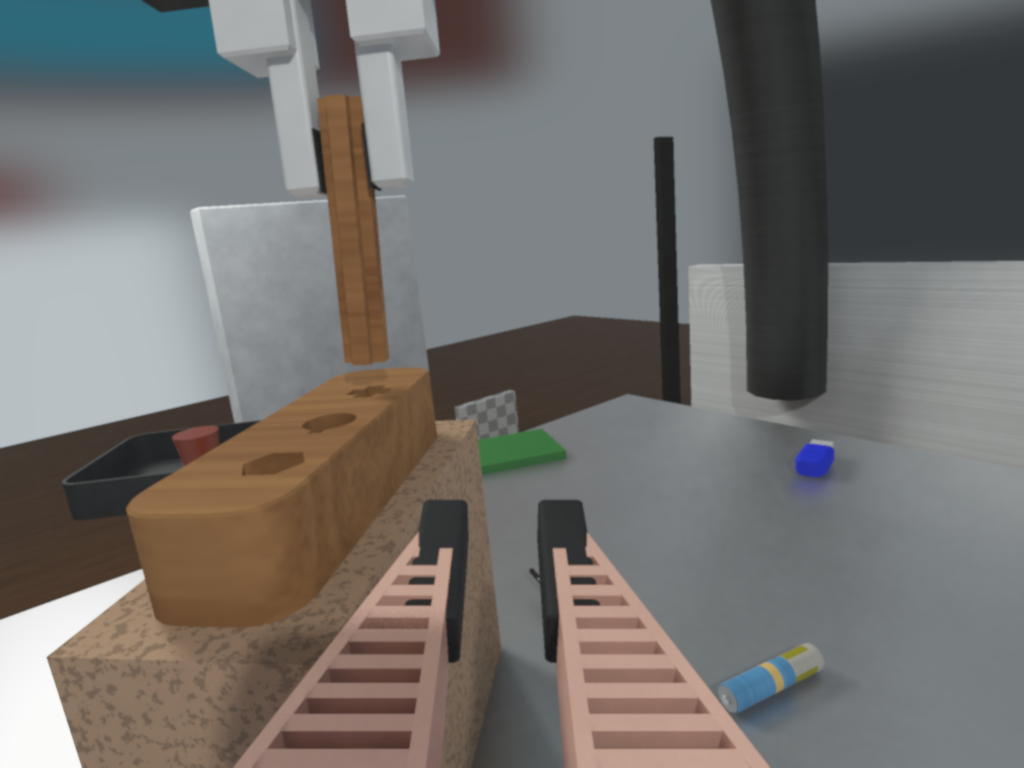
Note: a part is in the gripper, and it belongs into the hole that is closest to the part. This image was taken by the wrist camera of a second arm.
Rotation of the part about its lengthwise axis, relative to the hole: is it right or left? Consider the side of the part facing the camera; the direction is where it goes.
right

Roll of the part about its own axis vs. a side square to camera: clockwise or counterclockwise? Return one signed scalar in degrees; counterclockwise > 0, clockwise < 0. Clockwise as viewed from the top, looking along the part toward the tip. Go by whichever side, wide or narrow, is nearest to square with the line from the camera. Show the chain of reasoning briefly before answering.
Across its tip, its midline runs from (347, 360) to (387, 360)
Square to the camera, that would run from (346, 362) to (387, 358)
So it's rolled about 17° clockwise
Final answer: -17

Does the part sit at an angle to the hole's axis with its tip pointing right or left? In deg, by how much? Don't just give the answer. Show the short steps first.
Tip at (367, 360)
50 mm back along its center line: (352, 204)
If it were straight, that would be at (343, 204)
The difference has a component of 8.8 px right
At about 3.28 px/mm, that's 8.8 / 3.28 = 2.7 mm
Its top leans asin(2.7 / 50) = 3° that way, so its tip points left
Final answer: left, 3°

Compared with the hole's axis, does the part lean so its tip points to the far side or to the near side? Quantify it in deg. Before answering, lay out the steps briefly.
If it were straight, the part would be seen about 79° from end-on
It's seen about 78° from end-on
Its top leans 79 - 78 = 1° to the near side, so its tip points to the far side
Final answer: far side, 1°

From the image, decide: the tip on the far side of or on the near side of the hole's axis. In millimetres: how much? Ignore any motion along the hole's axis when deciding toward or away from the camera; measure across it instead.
far side, 3.0 mm

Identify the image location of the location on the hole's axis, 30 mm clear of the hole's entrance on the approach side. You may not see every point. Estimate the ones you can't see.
(355, 301)

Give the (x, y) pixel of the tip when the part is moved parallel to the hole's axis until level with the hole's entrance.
(371, 389)

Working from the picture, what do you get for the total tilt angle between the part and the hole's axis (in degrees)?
3°
